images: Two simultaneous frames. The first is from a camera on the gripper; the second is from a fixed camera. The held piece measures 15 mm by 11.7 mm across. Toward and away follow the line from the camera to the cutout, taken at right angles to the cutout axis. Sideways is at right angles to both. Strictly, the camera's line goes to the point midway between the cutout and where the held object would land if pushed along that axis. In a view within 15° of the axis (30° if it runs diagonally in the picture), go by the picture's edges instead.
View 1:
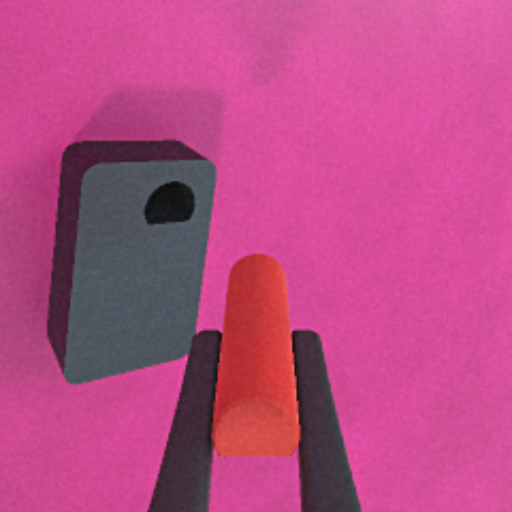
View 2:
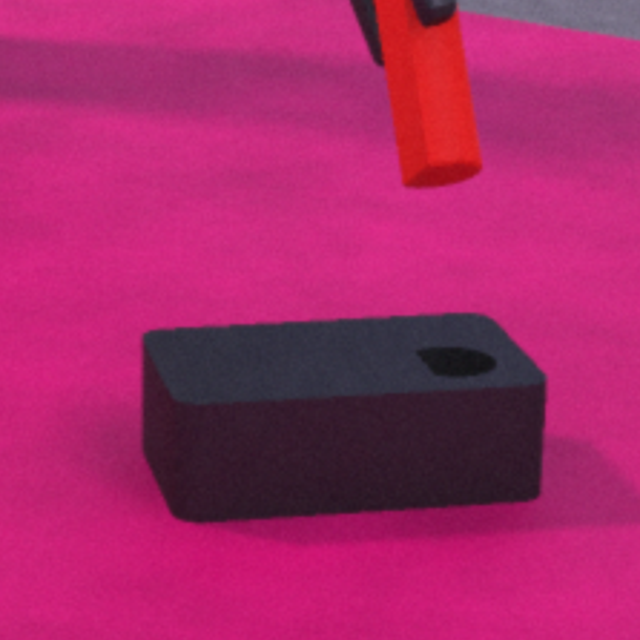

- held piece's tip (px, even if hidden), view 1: [257, 279]
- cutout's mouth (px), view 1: [170, 207]
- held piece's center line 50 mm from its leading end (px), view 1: [255, 428]
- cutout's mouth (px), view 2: [451, 361]
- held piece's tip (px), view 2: [439, 176]
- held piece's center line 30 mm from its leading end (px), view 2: [413, 10]
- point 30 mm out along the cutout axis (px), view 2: [458, 199]
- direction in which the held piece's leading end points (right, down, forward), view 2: [0.12, 0.97, -0.20]
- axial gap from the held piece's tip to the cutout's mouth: 37 mm
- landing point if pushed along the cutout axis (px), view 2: [431, 380]
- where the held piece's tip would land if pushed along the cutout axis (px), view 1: [194, 224]
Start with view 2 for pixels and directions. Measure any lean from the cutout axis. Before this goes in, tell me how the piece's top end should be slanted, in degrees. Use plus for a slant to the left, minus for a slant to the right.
-11°
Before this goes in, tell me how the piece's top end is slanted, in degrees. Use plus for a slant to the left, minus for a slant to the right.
+11°
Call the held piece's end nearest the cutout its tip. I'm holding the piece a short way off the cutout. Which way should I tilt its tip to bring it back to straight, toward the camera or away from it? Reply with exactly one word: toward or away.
away
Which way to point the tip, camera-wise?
Away from the camera.
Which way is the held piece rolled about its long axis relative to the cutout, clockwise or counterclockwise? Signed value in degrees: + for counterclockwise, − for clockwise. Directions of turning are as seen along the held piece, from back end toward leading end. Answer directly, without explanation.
8
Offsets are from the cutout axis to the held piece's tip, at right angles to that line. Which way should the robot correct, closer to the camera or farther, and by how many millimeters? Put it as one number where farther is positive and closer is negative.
+10 mm
